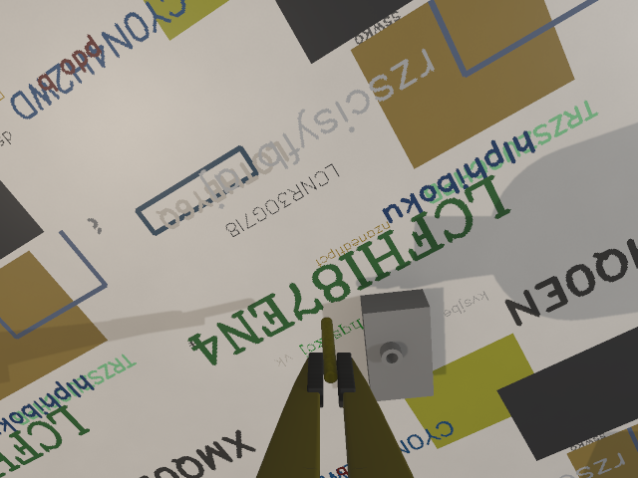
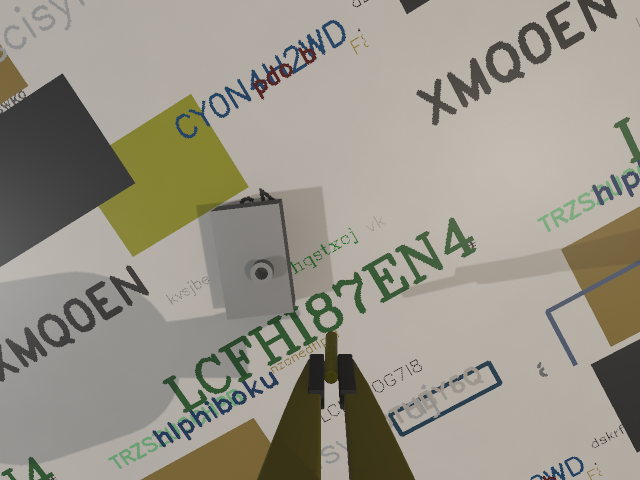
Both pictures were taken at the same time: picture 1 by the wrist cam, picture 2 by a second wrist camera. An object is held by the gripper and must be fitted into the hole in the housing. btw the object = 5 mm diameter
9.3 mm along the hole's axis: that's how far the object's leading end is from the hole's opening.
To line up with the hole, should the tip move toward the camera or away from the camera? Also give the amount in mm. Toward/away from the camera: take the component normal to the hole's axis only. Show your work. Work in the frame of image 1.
Image 1: tip at [326, 321], hole at [392, 358]
Image 2: tip at [331, 336], hole at [261, 273]
Let g be the gap along the axis, d the offset away from image 1's camera, and s the offset to the right in image 1
s ≈ -26.5 mm
In image 1 it looks -20.5 mm out along the axis: 0.59 g + 0.81 d + 0.08 s = -20.5
In image 2 it looks 12.7 mm out along the axis: 0.28 g - 0.81 d + 0.52 s = 12.7
Solving: g = 9.3 mm, d = -29.5 mm
So: Away, 29.5 mm
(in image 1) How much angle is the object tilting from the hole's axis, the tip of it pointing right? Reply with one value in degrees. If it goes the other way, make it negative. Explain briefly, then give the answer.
Tip at [326, 321]
30 mm back along its center line: [329, 363]
If it were straight, that would be at [327, 363]
The difference has a component of 1.8 px right
At about 2.67 px/mm, that's 1.8 / 2.67 = 0.7 mm
Its rear end leans asin(0.7 / 30) = 1° that way, so its tip points left
So: -1
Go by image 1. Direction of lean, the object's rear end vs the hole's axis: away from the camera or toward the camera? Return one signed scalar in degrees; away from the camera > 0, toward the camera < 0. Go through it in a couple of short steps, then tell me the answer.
If it were straight, the object would be seen about 31° from end-on
It's seen about 31° from end-on
Its rear end leans 31 - 31 = 0°
So: 0
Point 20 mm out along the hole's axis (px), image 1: [398, 385]
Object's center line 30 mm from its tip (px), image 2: [331, 366]
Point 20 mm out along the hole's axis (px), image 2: [255, 286]
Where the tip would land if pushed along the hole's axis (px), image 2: [331, 328]
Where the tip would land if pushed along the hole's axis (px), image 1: [326, 310]
